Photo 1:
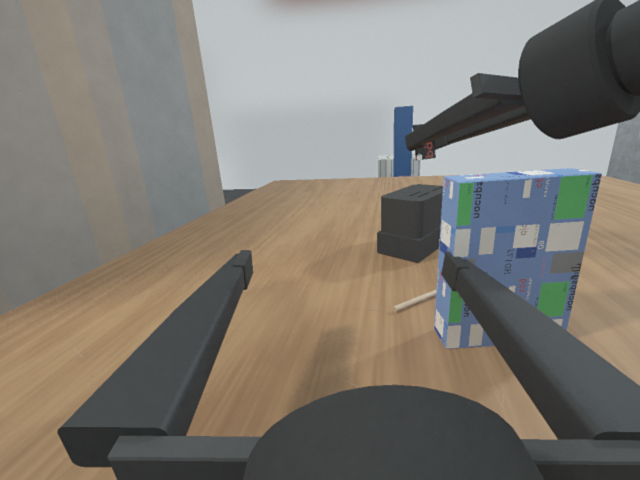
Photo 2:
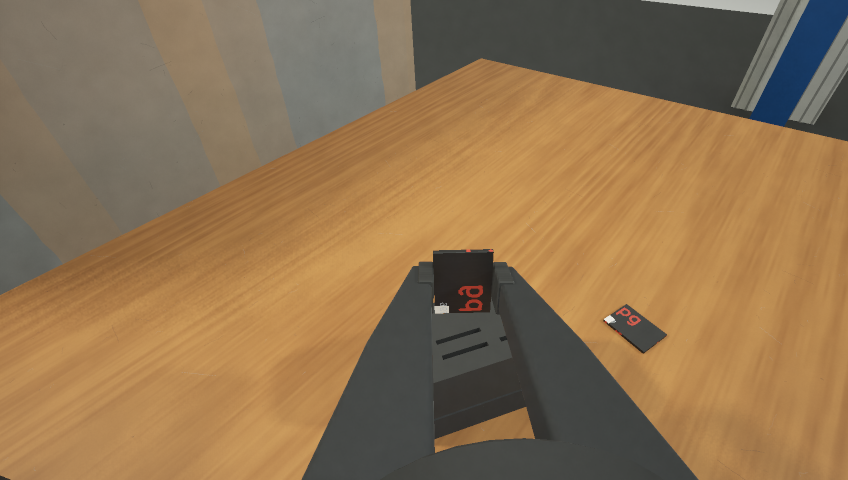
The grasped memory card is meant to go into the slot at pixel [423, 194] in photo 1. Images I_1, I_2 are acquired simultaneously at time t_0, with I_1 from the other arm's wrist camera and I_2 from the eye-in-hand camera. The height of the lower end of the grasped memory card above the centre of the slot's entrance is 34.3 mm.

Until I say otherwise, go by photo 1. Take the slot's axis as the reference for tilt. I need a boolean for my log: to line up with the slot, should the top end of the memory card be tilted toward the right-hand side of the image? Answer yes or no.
yes
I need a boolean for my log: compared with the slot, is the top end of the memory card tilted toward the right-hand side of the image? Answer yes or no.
no
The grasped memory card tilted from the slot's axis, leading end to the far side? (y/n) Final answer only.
no
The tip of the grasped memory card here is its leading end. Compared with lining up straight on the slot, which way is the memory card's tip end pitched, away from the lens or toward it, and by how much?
Toward the lens, 7°
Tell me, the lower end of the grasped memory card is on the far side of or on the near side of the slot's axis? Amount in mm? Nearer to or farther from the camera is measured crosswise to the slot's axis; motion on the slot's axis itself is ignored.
near side, 3.5 mm
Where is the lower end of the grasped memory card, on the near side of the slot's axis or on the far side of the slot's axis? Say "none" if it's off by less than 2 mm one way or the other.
near side
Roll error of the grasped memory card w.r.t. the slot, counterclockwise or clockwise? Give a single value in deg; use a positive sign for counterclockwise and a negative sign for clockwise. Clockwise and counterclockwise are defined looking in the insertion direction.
-19
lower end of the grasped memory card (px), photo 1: (425, 159)
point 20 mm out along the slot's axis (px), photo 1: (424, 174)
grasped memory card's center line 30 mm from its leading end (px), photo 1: (423, 126)
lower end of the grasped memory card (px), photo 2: (462, 311)
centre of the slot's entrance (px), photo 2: (465, 350)
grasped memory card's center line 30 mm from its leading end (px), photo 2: (463, 255)
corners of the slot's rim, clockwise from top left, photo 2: (441, 355), (486, 341), (488, 345), (443, 359)
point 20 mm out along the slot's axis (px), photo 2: (466, 326)
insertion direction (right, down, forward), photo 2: [0.05, 0.74, 0.67]
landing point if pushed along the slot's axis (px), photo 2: (461, 355)
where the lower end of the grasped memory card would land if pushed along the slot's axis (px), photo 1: (424, 195)
